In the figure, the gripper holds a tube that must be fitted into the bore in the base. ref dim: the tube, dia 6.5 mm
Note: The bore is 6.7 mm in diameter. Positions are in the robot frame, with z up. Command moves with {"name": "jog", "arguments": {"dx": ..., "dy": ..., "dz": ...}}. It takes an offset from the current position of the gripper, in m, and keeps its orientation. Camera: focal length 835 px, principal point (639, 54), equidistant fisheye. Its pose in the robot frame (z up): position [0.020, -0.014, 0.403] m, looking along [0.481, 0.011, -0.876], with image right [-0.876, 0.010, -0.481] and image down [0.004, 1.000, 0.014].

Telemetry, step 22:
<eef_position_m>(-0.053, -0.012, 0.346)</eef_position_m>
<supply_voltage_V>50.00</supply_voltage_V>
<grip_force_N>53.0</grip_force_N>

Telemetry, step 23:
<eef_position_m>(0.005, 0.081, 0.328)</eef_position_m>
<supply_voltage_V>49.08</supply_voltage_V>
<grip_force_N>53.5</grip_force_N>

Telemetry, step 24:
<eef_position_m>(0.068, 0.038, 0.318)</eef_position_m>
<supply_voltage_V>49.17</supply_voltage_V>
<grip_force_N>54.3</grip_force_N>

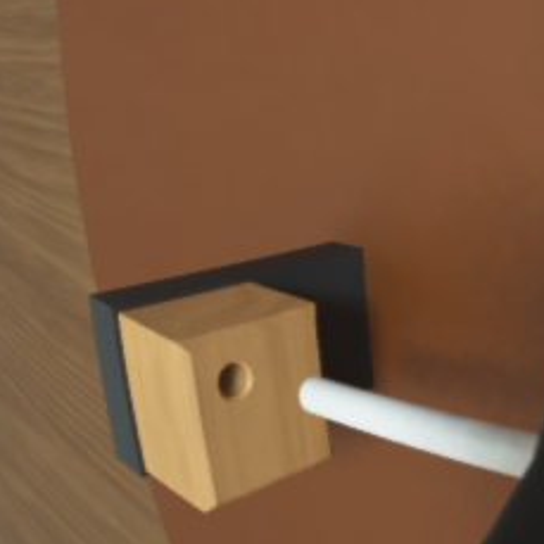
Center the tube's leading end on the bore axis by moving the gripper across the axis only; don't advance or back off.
{"name": "jog", "arguments": {"dx": 0.000, "dy": 0.002, "dz": 0.004}}
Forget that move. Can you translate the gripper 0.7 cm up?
{"name": "jog", "arguments": {"dx": 0.000, "dy": 0.000, "dz": 0.007}}
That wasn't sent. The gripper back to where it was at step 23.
{"name": "jog", "arguments": {"dx": -0.063, "dy": 0.043, "dz": 0.010}}
